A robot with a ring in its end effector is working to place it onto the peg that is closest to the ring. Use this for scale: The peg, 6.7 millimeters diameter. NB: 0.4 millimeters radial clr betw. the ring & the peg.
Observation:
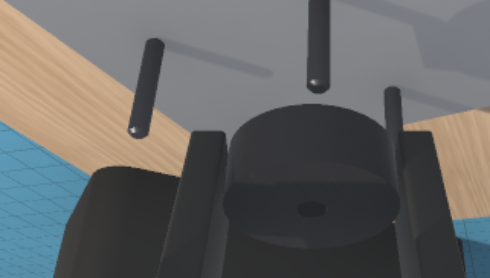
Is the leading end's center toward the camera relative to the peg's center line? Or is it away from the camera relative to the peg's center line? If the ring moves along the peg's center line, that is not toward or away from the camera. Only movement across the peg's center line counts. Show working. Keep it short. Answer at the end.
Leading end at (311, 154), peg at (318, 89)
Gap along the axis ≈ 21.3 mm
Pushed straight on, it lands at (313, 84)
Its miss has a component of 5.5 px toward the camera
Scale that way ≈ 1.98 px/mm
Offset = 5.5 / 1.98 = 2.8 mm
Final answer: toward
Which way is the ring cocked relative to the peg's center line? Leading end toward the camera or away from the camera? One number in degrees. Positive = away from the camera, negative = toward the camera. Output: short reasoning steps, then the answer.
If it were straight, the ring would be seen about 64° from end-on
It's seen about 56° from end-on
Its rear end leans 64 - 56 = 8° toward the camera, so its leading end points away from the camera
Final answer: 8
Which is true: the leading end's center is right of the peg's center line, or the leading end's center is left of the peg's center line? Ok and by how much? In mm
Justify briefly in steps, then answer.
Leading end at (311, 154), peg at (318, 89)
Gap along the axis ≈ 21.3 mm
Pushed straight on, it lands at (313, 84)
Its miss has a component of 5.2 px left
Scale that way ≈ 3.64 px/mm
Offset = 5.2 / 3.64 = 1.4 mm
Final answer: left, 1.4 mm
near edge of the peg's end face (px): (318, 85)
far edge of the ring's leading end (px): (311, 196)
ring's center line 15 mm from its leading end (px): (311, 207)
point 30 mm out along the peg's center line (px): (316, 191)
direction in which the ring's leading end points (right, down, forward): [0.00, -0.77, 0.63]
